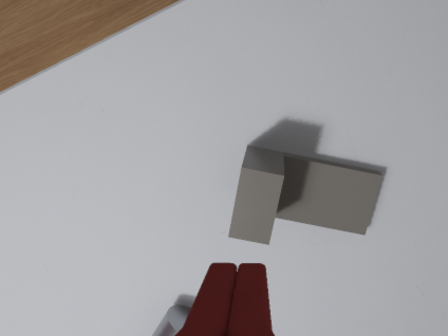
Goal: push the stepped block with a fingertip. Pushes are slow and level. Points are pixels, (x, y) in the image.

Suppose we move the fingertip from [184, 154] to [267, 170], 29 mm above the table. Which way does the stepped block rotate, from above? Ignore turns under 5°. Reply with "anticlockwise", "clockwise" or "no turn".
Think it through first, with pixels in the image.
In the image, it goes mostly right.
The center of mass is at [280, 192].
The push's line passes above the center of mass.
Pushing right, above the center of mass, turns it clockwise.
Answer: clockwise
